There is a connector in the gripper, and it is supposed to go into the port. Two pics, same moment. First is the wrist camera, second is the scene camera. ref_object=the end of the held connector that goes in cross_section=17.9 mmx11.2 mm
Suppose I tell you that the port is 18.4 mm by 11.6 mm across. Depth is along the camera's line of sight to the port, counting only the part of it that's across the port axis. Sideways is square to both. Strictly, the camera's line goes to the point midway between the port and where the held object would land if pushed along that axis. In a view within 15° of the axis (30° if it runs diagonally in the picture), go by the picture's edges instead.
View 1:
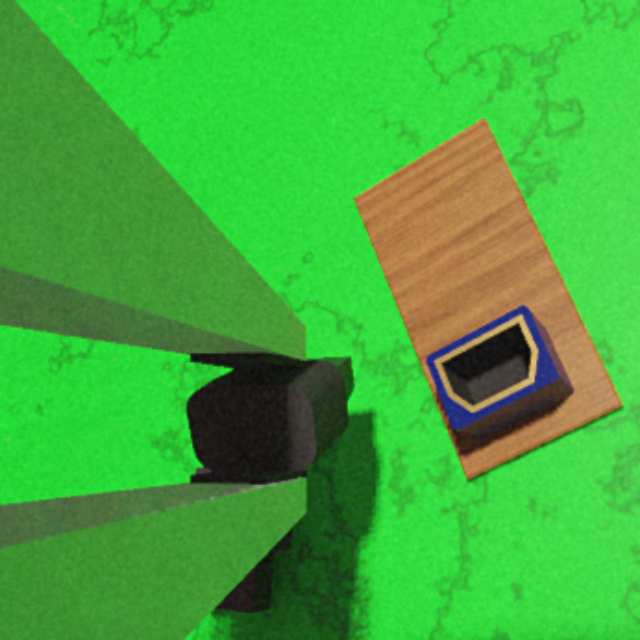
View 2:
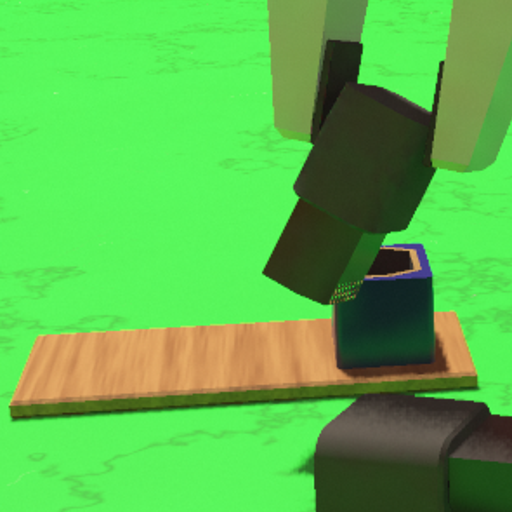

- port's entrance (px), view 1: [489, 367]
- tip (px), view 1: [313, 383]
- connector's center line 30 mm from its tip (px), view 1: [258, 424]
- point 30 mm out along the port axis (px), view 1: [434, 328]
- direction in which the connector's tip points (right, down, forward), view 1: [0.11, -0.30, 0.95]
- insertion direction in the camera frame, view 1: [0.33, 0.14, 0.93]
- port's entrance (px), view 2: [379, 261]
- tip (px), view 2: [311, 287]
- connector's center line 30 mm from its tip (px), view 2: [394, 122]
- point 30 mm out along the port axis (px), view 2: [374, 99]
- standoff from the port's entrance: 5.9 mm
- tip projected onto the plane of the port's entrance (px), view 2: [312, 322]
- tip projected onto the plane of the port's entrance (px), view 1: [328, 388]
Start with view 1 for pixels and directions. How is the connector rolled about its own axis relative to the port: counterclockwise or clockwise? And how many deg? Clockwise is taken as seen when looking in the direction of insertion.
clockwise, 25°
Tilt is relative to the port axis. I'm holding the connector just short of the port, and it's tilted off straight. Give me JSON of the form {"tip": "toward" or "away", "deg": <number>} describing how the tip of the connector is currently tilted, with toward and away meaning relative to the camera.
{"tip": "away", "deg": 23}
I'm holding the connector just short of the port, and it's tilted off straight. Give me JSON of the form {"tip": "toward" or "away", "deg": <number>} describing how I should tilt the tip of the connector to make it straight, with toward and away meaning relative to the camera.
{"tip": "toward", "deg": 23}
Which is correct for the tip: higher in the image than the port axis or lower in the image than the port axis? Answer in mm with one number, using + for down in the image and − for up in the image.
18.9
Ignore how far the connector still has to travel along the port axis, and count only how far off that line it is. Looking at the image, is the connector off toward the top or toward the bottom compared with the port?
It's off toward the bottom of the image.
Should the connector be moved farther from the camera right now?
No
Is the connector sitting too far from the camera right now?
Yes
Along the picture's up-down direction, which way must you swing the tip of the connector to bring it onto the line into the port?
Downward
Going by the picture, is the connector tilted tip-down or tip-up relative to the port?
tip-up
